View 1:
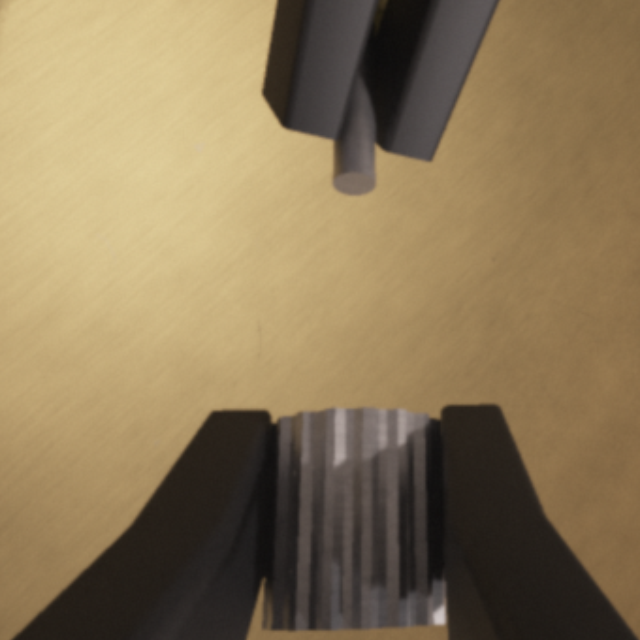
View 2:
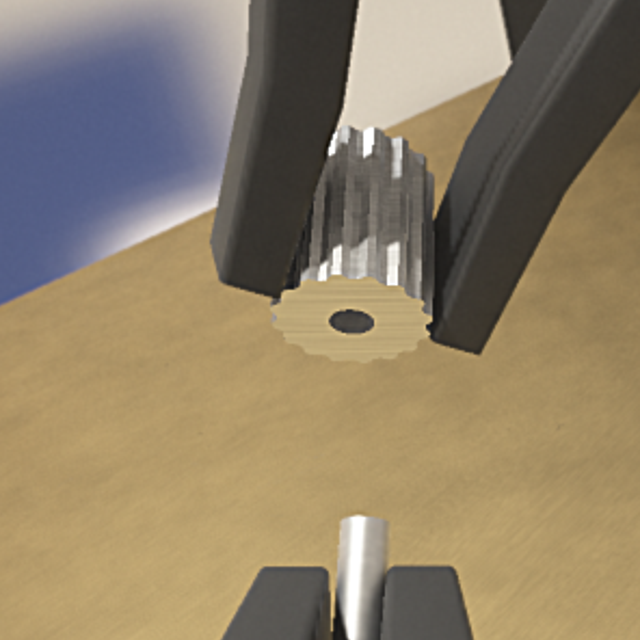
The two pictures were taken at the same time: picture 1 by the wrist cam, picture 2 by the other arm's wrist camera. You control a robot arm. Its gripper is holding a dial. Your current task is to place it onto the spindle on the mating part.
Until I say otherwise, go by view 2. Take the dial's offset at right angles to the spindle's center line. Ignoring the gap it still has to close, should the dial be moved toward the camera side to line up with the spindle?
Yes
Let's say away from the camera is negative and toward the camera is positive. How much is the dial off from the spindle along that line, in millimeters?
-9.1 mm
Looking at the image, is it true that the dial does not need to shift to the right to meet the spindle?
No
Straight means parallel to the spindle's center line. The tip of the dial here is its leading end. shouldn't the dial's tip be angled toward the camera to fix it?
no
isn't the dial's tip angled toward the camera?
yes
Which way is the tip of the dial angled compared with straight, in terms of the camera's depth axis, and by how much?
Toward the camera, 5°
